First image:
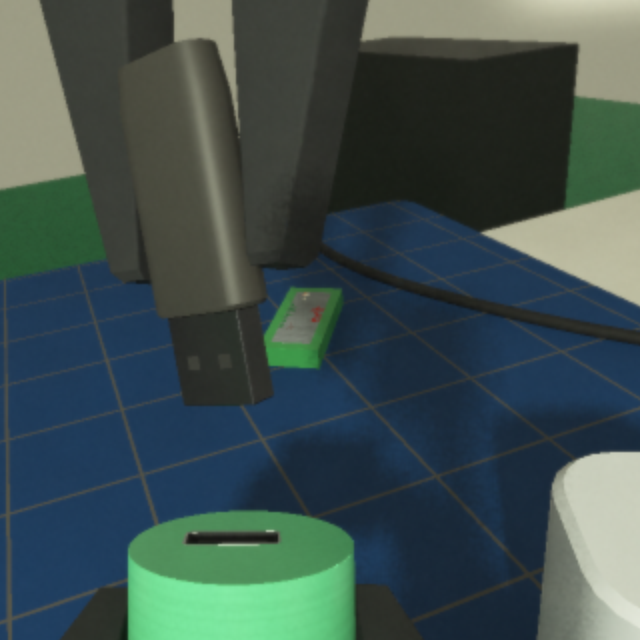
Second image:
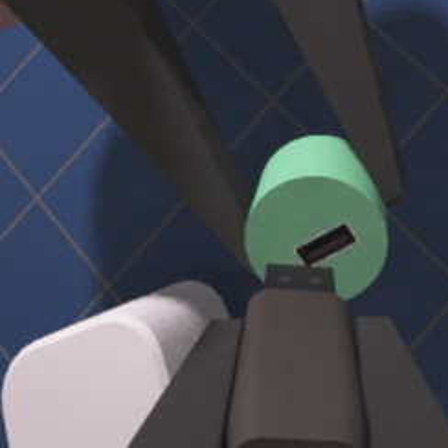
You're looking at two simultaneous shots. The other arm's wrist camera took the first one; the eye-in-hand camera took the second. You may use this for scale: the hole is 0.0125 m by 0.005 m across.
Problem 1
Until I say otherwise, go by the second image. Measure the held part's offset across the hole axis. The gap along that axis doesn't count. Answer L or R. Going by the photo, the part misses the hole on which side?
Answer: L

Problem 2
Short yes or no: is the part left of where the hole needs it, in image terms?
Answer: Yes

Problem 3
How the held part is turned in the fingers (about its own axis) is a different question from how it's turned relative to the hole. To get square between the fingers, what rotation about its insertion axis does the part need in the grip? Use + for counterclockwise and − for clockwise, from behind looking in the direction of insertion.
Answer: 6°

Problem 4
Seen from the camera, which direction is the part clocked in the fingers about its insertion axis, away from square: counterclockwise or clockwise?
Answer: clockwise

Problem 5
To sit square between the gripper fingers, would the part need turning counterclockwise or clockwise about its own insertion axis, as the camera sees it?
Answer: Counterclockwise

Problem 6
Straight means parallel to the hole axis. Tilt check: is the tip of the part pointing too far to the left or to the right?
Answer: left

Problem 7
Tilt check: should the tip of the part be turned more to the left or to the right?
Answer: right

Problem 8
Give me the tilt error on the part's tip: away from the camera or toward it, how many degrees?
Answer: Away from the camera, 10°

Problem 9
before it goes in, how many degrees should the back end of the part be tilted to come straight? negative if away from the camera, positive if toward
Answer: -10°

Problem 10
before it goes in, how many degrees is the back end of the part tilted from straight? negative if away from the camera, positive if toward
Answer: +10°

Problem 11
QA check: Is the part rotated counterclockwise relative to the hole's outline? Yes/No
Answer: No

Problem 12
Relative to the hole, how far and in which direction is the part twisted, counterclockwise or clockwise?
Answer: It's twisted 37° clockwise.

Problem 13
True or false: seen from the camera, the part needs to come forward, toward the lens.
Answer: False
